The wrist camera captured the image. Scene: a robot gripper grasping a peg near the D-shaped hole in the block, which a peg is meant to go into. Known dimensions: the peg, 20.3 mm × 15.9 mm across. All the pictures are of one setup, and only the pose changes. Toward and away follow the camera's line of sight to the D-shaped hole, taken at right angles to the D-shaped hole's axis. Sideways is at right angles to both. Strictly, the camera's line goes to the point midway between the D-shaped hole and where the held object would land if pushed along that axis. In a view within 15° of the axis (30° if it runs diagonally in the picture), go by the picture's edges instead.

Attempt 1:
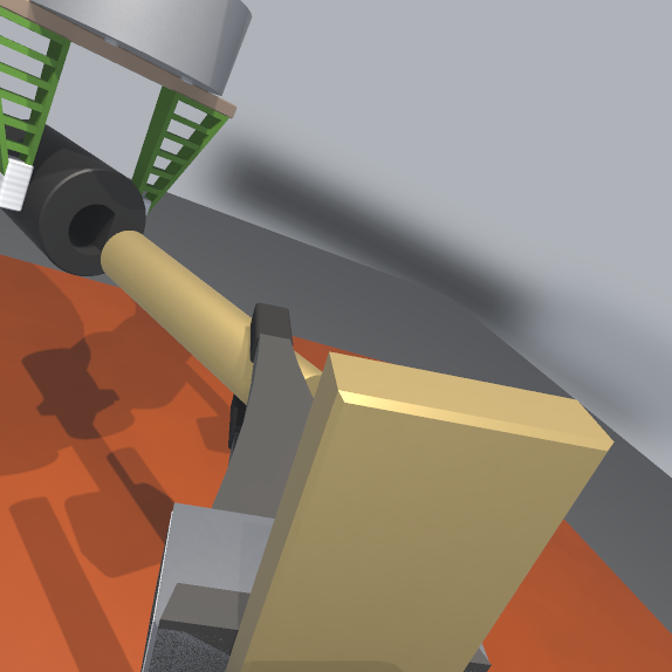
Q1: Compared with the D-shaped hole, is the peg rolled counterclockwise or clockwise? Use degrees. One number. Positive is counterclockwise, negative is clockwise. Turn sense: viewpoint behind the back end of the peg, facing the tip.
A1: 0
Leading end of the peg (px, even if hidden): (125, 255)

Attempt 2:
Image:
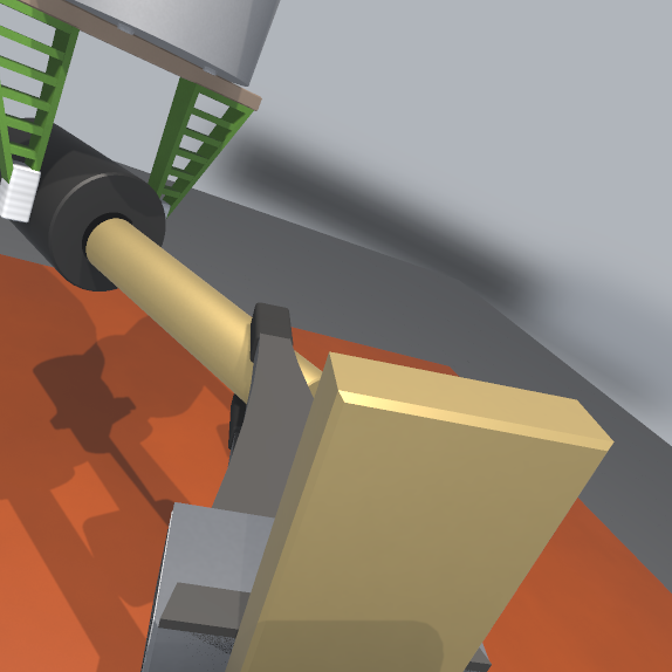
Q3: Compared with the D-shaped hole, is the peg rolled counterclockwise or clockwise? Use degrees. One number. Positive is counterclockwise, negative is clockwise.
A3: -5
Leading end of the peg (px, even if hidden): (110, 243)

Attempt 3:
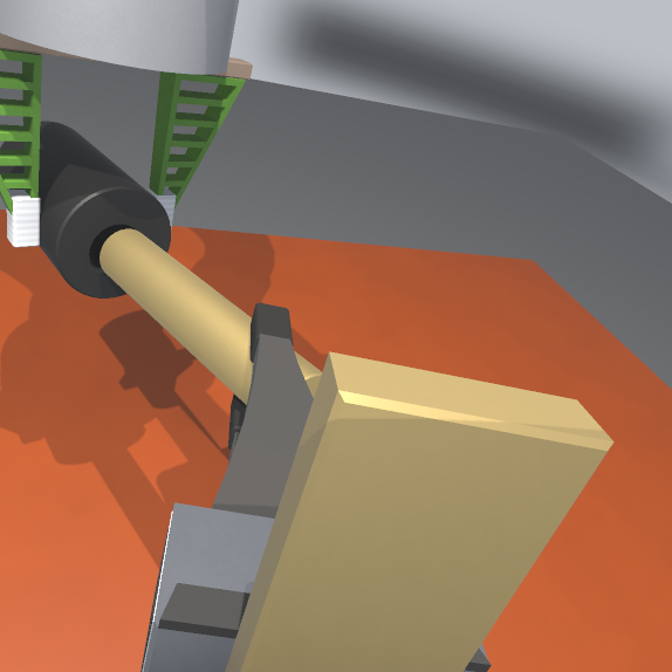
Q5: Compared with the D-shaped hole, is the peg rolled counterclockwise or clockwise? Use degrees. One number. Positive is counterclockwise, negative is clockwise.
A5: -3
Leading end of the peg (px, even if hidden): (124, 253)

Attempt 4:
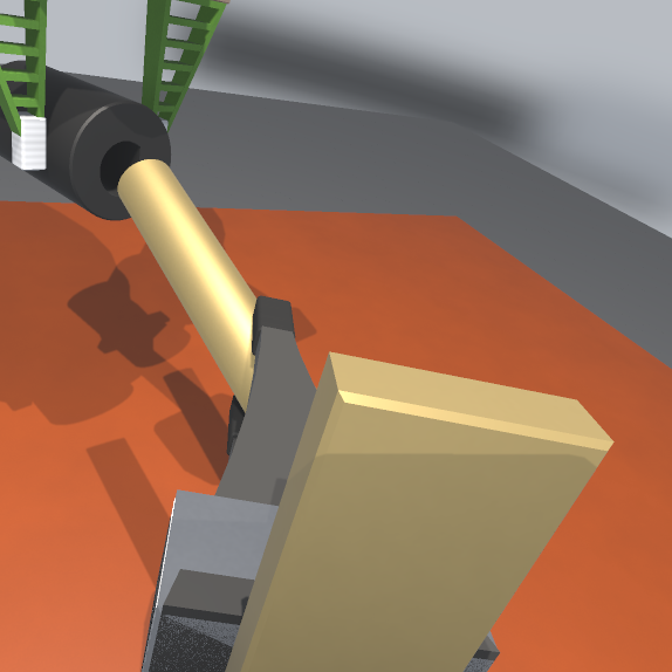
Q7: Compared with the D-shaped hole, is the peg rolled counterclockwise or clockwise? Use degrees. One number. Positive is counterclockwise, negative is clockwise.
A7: -10
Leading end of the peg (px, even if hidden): (144, 182)

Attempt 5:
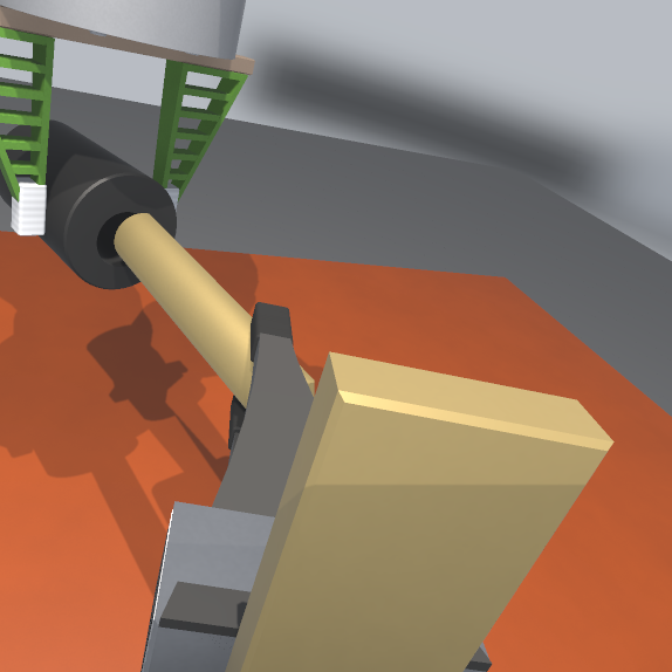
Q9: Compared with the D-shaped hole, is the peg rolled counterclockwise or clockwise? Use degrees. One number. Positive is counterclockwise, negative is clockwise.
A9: 23
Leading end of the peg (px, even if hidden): (139, 237)

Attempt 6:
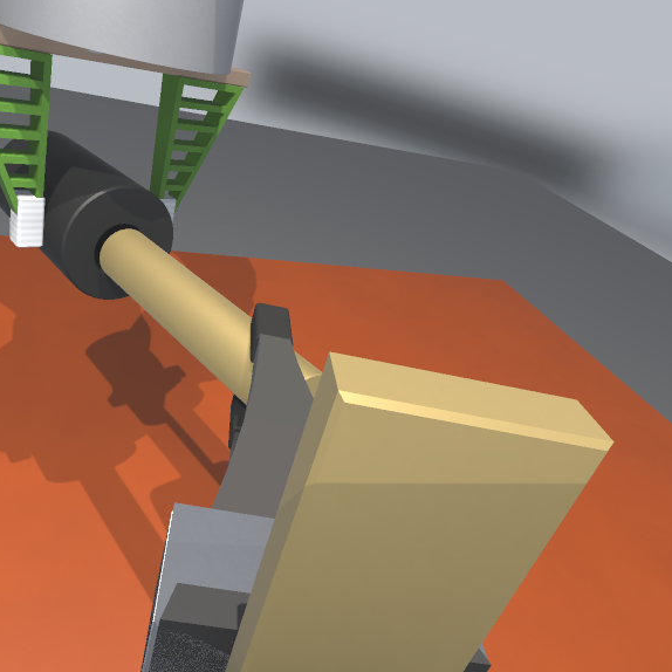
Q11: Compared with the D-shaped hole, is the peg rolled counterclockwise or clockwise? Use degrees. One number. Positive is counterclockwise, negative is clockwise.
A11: 0
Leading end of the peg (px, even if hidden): (124, 253)

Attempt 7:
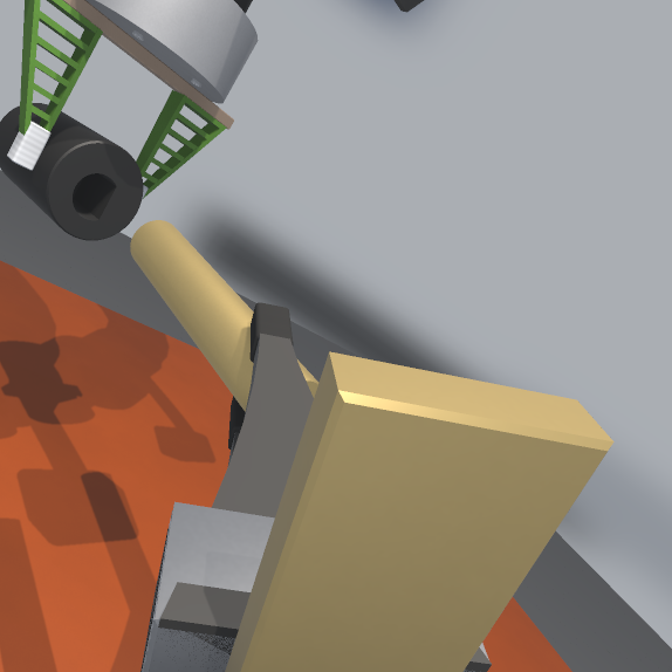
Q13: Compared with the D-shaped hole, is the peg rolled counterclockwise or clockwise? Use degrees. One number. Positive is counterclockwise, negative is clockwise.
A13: -1
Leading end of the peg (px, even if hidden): (155, 244)

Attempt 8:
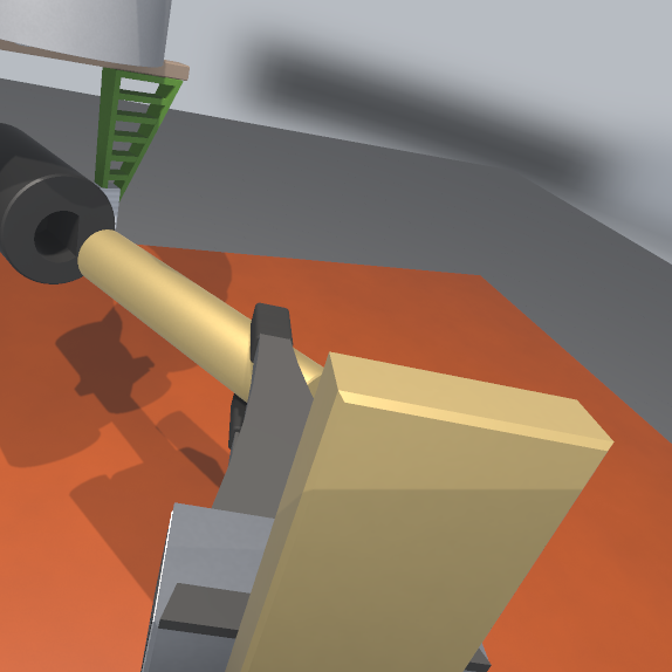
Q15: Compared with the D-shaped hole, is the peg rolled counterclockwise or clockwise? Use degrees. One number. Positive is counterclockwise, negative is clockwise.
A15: -24
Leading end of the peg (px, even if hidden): (102, 255)
